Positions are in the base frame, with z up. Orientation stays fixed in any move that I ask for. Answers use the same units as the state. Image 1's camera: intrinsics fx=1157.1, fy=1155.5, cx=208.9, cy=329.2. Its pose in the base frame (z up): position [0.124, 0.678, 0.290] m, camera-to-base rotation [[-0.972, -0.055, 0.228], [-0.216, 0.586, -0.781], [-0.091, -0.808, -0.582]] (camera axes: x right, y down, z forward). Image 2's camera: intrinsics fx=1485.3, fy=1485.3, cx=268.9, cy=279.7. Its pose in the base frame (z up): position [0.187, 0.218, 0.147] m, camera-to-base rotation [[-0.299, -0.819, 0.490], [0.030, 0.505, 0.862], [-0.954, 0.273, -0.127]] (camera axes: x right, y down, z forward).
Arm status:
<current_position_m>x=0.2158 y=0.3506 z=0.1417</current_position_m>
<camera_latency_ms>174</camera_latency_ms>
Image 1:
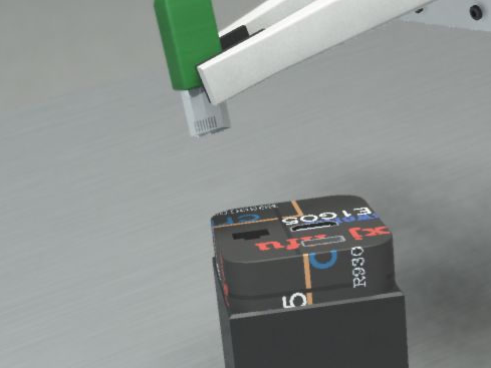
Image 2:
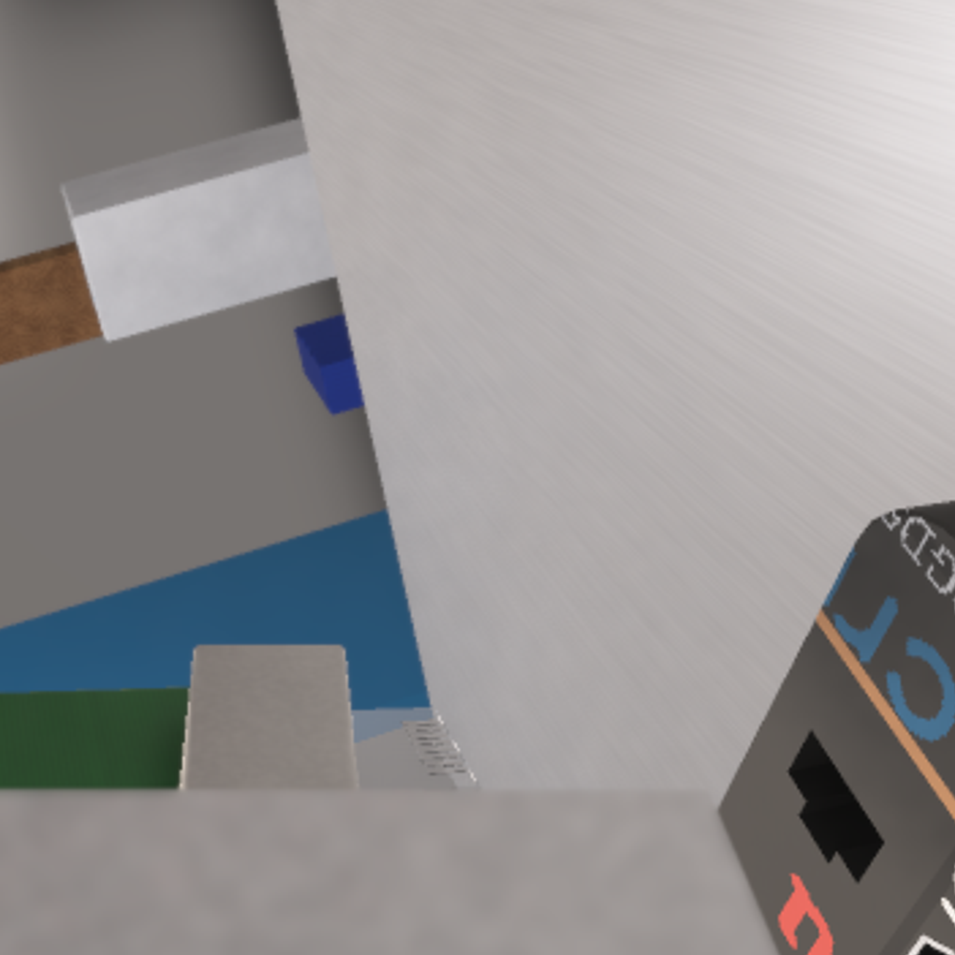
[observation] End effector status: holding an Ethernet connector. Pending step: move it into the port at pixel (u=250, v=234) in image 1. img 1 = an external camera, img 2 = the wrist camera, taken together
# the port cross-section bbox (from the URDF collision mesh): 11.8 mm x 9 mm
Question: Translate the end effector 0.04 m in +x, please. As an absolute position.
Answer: x=0.2558 y=0.3506 z=0.1417

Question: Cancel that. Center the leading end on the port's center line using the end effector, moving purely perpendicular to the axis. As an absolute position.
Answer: x=0.2067 y=0.3496 z=0.1422
